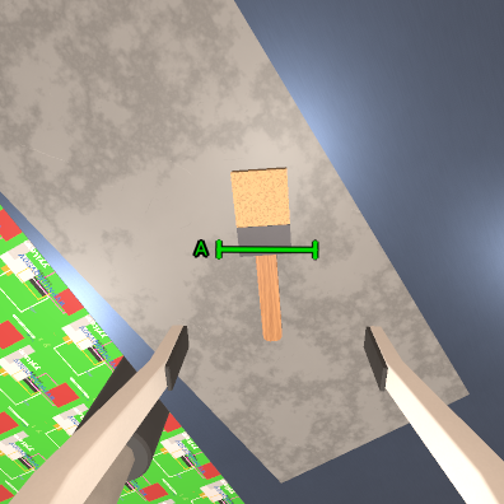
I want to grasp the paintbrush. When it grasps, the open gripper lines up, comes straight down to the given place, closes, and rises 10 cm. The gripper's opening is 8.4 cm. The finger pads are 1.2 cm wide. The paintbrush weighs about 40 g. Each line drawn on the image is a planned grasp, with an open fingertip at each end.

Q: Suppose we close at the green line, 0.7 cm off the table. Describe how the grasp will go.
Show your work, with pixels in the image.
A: Open fingertips: (218, 249) and (315, 249)
Way in: clear.
The fingers overlap it by 0.6 cm from their tips.
Width at the pads: 4.4 cm
Once gripped, the pads press on it head-on.
Weight: about 40 g
Center of mass: (265, 246), 0.3 cm horizontally from the middle of where it's gripped
The pads can hold that.
Answer: It's held firmly, and lifts cleanly.
